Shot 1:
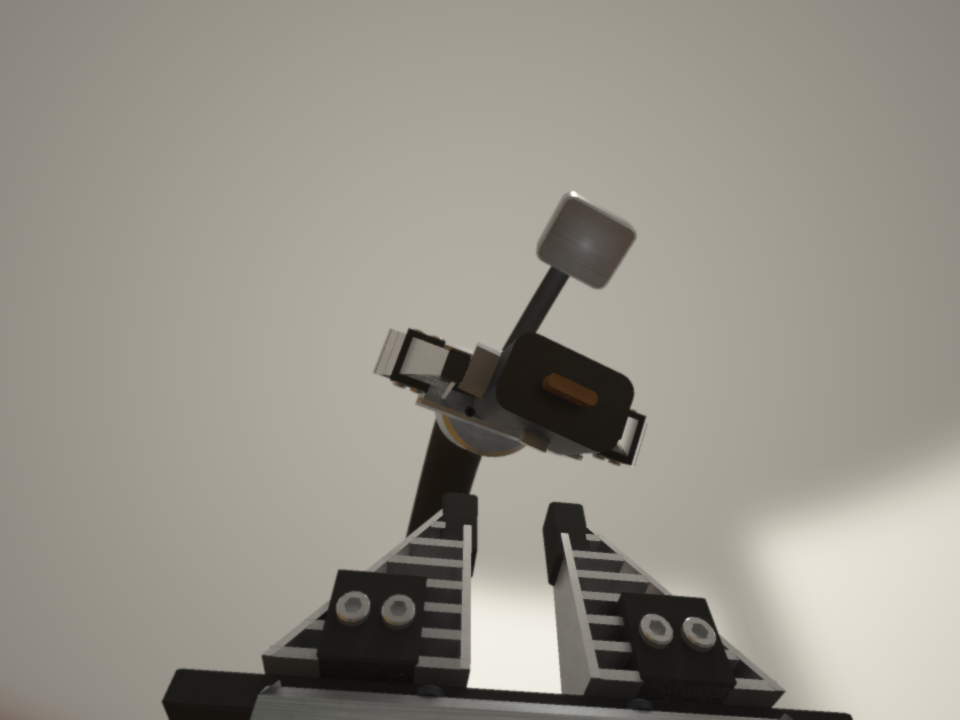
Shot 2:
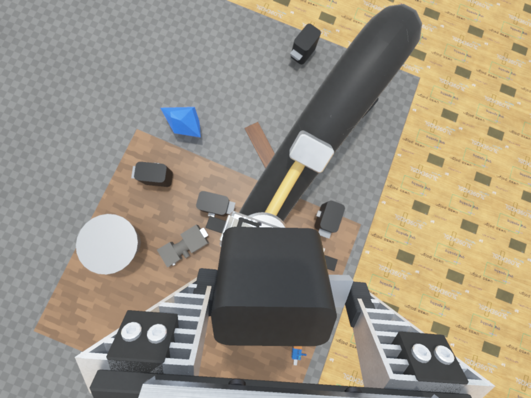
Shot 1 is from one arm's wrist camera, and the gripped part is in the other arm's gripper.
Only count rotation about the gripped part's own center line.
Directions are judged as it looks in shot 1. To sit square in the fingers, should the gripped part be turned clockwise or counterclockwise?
counterclockwise
